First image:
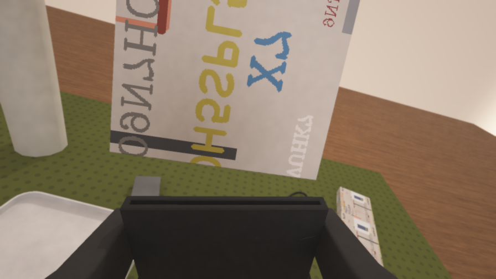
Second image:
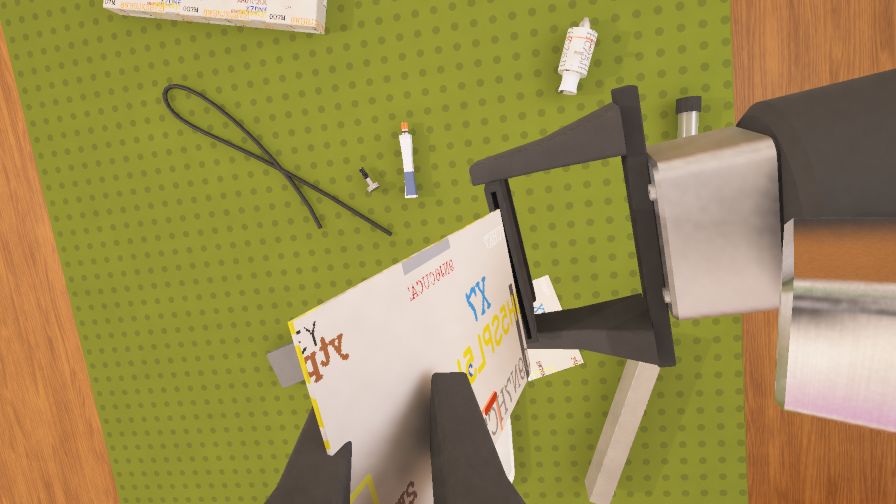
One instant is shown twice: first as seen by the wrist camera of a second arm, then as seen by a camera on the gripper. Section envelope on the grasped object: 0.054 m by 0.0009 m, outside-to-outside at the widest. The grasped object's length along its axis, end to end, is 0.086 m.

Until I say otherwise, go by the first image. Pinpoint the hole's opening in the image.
(228, 201)
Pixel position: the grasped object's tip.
(217, 166)
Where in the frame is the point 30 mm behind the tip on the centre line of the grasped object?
(235, 47)
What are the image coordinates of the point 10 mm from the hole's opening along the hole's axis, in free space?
(228, 174)
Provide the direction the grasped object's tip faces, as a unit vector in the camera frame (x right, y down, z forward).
[-0.17, 0.96, 0.21]
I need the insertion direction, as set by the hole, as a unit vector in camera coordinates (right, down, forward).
[-0.06, 0.87, 0.49]
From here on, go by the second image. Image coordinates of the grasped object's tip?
(515, 293)
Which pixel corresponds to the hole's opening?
(512, 269)
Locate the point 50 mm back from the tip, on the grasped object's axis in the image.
(449, 373)
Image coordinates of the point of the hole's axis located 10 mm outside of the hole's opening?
(513, 281)
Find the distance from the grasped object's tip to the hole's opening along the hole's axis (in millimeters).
12.4 mm
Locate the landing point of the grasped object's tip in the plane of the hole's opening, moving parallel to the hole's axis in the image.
(514, 278)
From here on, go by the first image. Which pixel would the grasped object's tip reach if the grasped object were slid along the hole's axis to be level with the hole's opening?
(217, 201)
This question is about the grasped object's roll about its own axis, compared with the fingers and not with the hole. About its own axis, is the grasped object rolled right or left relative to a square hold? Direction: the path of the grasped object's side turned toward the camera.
right
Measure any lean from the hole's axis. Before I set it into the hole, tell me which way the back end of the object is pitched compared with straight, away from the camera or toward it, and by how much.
Away from the camera by 15.9°
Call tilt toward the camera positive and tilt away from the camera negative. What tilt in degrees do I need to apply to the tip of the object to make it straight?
-15.9°
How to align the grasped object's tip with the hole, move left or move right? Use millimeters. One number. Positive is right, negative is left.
3.0
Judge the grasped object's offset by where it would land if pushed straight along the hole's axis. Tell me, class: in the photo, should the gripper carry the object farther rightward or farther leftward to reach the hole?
It should carry it farther rightward.
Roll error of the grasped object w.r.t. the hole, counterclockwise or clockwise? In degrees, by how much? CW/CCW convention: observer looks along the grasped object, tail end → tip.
clockwise, 1.5 deg
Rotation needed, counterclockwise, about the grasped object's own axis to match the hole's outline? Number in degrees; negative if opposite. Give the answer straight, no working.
1.5
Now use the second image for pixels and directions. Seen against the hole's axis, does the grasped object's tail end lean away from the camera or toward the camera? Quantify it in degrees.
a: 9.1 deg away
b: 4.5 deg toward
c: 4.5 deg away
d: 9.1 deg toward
b
